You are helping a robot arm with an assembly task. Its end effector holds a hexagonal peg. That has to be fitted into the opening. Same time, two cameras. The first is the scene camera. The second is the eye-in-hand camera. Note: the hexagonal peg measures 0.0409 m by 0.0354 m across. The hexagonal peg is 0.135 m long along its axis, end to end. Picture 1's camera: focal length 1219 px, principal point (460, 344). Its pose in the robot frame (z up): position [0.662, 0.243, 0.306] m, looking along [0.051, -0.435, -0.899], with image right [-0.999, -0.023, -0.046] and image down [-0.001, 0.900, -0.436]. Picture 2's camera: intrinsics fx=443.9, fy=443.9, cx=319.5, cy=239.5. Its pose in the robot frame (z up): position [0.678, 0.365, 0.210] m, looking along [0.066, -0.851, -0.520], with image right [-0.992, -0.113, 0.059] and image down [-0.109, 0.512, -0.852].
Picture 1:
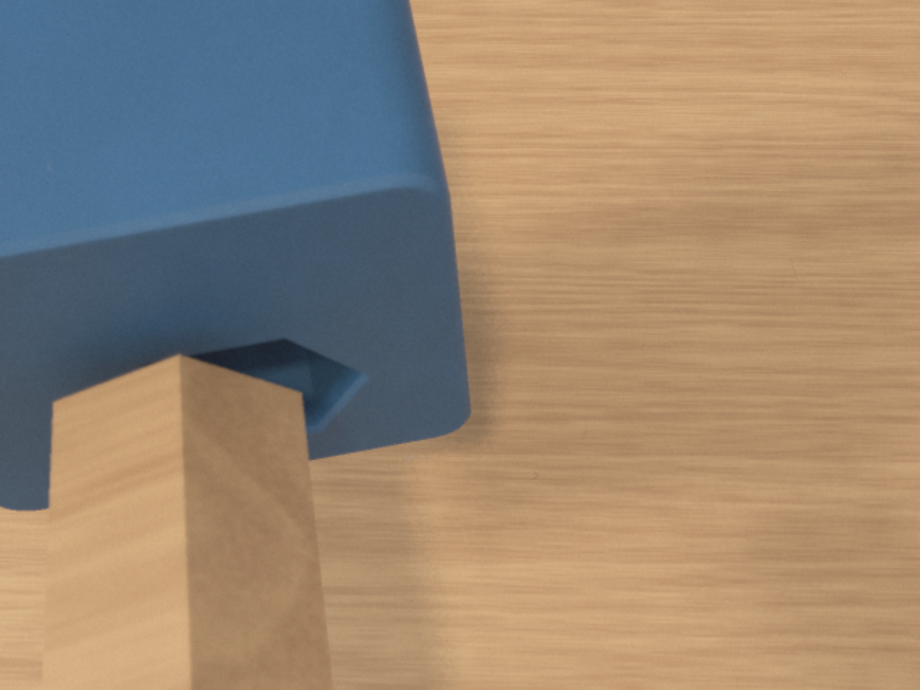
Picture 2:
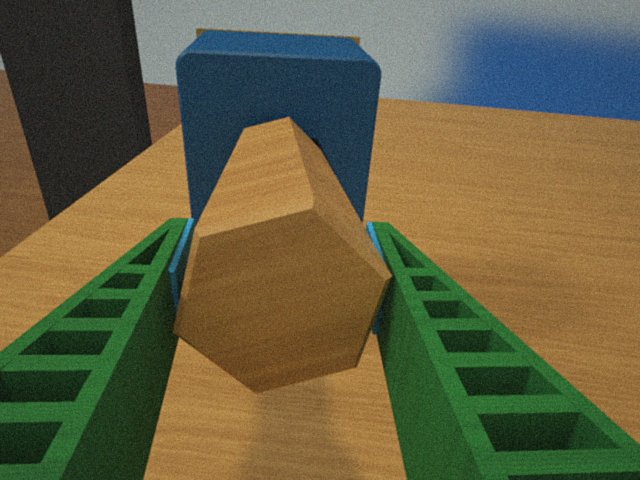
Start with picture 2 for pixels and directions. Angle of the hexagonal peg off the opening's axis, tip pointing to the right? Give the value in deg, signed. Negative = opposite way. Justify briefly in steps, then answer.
Tip at (277, 160)
50 mm back along its center line: (278, 188)
If it were straight, that would be at (278, 211)
The difference has a component of 1.7 px to the right
At about 2.79 px/mm, that's 1.7 / 2.79 = 0.6 mm
Its rear end leans asin(0.6 / 50) = 1° that way, so its tip points to the left
Final answer: -1
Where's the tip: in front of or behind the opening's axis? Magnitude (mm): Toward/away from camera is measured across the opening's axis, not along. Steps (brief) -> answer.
Picture 2: tip at (277, 160), opening at (293, 175)
Picture 1: tip at (180, 429), opening at (239, 400)
Let g be the gap along the axis, d the offset away from picture 2's camera, and s the offset to the right in picture 2
s ≈ -7.0 mm
In picture 2 it looks -7.1 mm out along the axis: 0.4 g + 0.92 d + 0.04 s = -7.1
In picture 1 it looks 3.5 mm out along the axis: 0.91 g + 0.41 d - 0.1 s = 3.5
Solving: g = 8.0 mm, d = -10.9 mm
Final answer: 10.9 mm in front
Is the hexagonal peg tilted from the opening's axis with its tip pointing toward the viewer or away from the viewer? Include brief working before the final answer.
Tip at (277, 160)
50 mm back along its center line: (278, 188)
If it were straight, that would be at (278, 211)
The difference has a component of 22.7 px toward the viewer
At about 2.5 px/mm, that's 22.7 / 2.5 = 9.1 mm
Its rear end leans asin(9.1 / 50) = 10° that way, so its tip points away from the viewer
Final answer: Away
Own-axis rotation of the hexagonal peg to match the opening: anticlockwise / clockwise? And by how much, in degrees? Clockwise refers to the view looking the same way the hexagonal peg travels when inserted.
16 degrees clockwise
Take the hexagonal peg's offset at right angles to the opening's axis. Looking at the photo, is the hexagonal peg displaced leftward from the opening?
Yes
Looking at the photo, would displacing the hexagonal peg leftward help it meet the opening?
No
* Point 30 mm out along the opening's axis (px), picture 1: (258, 576)
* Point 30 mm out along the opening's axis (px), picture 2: (295, 202)
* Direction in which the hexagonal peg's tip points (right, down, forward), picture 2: [-0.10, -0.36, 0.93]
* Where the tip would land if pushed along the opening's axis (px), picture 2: (277, 154)
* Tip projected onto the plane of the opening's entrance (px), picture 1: (177, 383)
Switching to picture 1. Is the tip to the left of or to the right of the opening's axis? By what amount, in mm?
9.6 mm left
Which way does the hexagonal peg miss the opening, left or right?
left
